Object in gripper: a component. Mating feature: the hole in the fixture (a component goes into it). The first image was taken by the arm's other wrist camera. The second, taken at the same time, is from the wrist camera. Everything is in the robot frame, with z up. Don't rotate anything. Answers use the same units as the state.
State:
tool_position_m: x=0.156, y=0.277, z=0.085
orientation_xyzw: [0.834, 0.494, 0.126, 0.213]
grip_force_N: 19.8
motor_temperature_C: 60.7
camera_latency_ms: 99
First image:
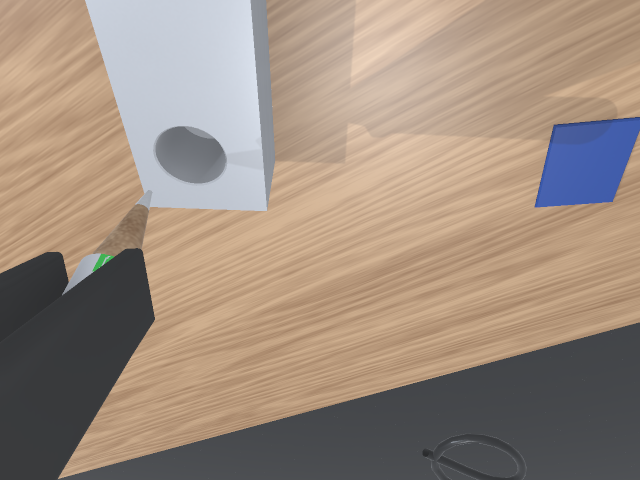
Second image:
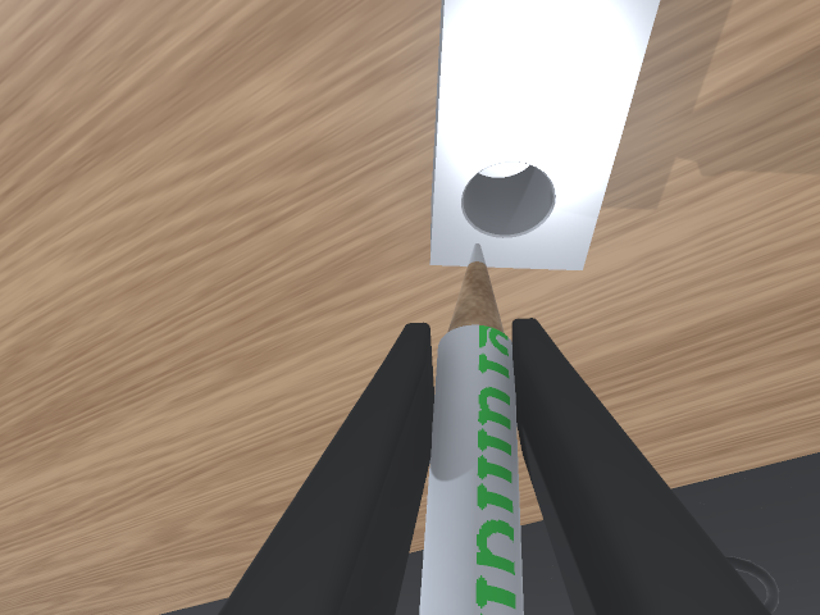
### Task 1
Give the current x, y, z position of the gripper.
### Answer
x=0.156, y=0.277, z=0.085
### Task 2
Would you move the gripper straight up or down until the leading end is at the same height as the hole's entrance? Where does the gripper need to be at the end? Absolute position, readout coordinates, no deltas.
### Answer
x=0.156, y=0.277, z=0.070
